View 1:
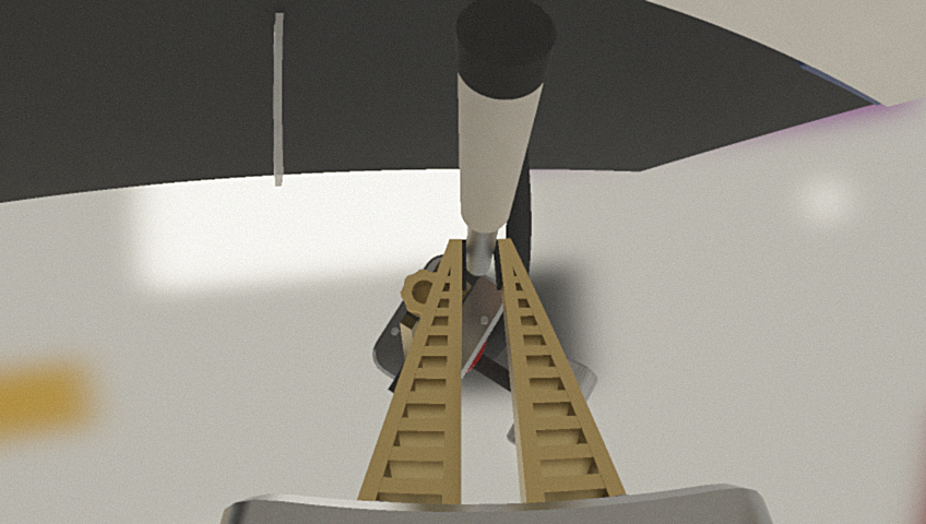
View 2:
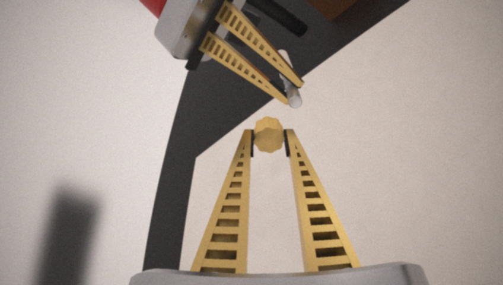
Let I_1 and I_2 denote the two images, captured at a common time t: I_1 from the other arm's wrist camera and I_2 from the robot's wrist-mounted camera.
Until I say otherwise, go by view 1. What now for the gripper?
Move the grasped object 20.3 mm right and 8.2 mm toward the top of the picture. Then guide it straight on.
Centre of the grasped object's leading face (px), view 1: [423, 291]
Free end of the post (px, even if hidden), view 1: [478, 264]
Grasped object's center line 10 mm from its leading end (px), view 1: [425, 296]
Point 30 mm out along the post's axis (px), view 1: [476, 281]
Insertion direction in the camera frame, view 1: [0.00, -0.25, -0.97]
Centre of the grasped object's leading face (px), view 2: [268, 128]
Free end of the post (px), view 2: [295, 102]
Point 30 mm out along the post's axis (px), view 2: [302, 126]
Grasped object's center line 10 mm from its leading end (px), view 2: [268, 137]
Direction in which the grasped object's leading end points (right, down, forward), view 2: [0.02, -0.56, 0.83]
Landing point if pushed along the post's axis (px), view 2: [267, 120]
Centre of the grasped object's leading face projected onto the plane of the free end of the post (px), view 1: [421, 286]
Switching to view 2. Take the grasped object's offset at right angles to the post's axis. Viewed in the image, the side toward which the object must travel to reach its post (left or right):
Right
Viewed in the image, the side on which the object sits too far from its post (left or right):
Left
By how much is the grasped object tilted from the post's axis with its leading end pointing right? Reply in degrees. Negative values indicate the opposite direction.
0
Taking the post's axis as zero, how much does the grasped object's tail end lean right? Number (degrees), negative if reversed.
0
